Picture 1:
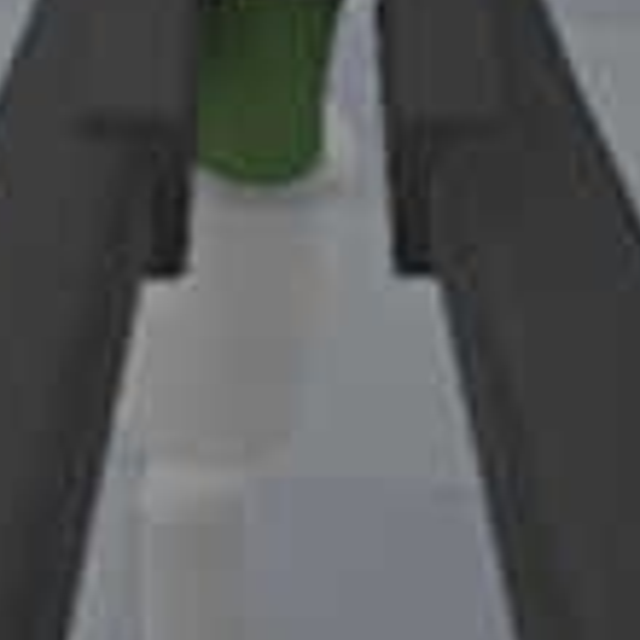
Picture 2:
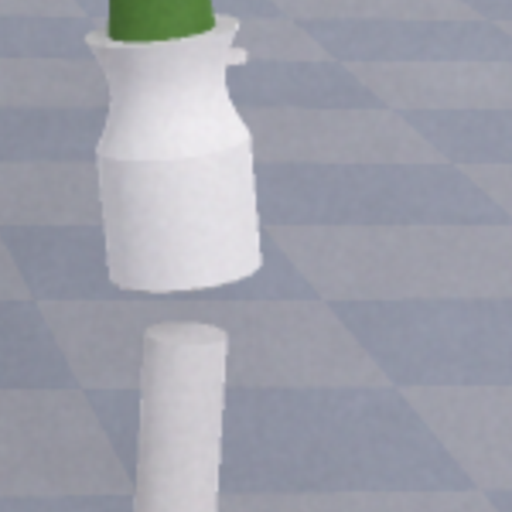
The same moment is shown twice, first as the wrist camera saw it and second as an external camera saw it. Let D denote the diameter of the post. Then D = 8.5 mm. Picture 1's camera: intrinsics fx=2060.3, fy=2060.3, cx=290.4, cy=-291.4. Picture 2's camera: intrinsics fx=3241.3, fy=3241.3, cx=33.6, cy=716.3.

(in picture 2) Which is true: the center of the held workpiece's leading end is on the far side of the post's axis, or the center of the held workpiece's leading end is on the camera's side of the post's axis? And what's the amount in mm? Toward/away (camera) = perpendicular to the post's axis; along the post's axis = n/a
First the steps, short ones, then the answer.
Picture 2: lower end at [185, 272], post at [185, 333]
Picture 1: lower end at [208, 397], post at [196, 488]
Let g be the gap along the axis, d the offset away from picture 2's camera, and s the offset to the right in picture 2
s ≈ -0.4 mm
In picture 2 it looks 6.1 mm out along the axis: 0.96 g + 0.28 d = 6.1
In picture 1 it looks 6.4 mm out along the axis: 0.72 g - 0.65 d + 0.23 s = 6.4
Solving: g = 7.0 mm, d = -2.2 mm
Answer: 2.2 mm to the camera's side
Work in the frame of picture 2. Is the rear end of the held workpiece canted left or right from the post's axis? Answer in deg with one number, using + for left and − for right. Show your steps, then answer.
Lower end at [185, 272]
20 mm back along its center line: [166, 75]
If it were straight, that would be at [196, 75]
The difference has a component of 30.2 px left
At about 10.15 px/mm, that's 30.2 / 10.15 = 3.0 mm
Its rear end leans asin(3.0 / 20) = 9° that way, so its lower end points right
Answer: 9
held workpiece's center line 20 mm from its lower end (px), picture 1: [242, 189]
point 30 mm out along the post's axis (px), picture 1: [187, 162]
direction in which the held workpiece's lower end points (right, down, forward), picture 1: [-0.14, 0.89, 0.43]
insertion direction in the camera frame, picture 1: [0.00, 0.92, 0.39]
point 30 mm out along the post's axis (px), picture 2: [202, 40]
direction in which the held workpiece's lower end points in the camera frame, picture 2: [0.11, 0.92, 0.38]
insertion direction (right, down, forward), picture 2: [-0.04, 0.92, 0.39]
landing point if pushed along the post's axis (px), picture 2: [181, 339]
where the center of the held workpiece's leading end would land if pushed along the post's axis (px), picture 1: [210, 468]
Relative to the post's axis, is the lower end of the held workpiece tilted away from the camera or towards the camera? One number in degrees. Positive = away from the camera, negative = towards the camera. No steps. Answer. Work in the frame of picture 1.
3
